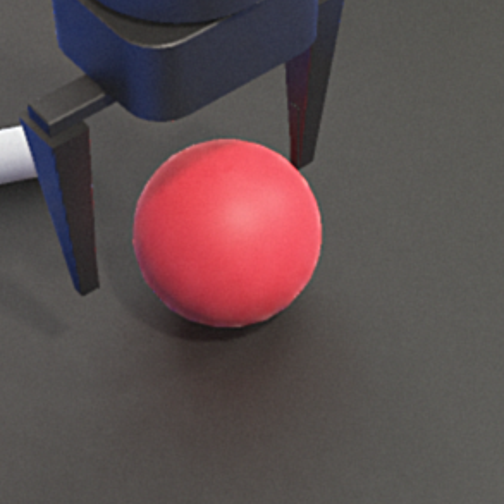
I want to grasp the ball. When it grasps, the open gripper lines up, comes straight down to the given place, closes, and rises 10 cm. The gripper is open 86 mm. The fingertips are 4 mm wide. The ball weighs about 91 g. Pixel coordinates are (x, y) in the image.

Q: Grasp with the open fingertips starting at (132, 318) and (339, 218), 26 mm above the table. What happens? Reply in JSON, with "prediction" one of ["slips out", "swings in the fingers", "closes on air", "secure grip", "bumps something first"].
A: {"prediction": "secure grip"}
